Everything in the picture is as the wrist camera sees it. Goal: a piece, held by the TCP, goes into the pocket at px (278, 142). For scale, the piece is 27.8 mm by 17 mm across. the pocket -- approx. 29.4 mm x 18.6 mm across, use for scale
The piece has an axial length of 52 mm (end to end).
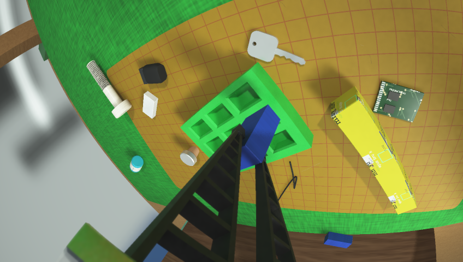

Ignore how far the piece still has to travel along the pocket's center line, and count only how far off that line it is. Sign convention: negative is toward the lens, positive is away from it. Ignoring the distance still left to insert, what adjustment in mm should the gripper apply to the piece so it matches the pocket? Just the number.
35.9
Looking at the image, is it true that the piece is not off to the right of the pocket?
Yes
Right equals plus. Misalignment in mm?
-23.5 mm
